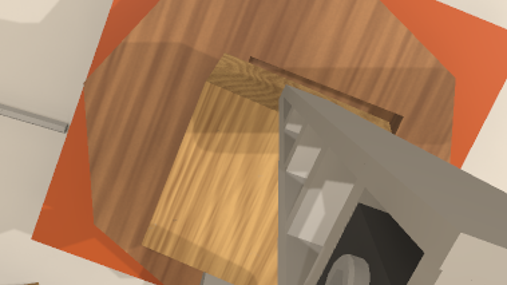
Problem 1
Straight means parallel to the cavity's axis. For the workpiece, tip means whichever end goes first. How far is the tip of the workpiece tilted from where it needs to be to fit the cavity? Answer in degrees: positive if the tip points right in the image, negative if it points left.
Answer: +8°
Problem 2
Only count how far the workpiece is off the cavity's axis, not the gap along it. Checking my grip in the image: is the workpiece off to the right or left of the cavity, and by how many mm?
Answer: Left, 7.5 mm
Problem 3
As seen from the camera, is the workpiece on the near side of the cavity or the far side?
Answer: near
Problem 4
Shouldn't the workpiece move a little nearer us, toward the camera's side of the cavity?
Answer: No
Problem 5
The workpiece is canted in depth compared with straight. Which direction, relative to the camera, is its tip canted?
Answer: Toward the camera
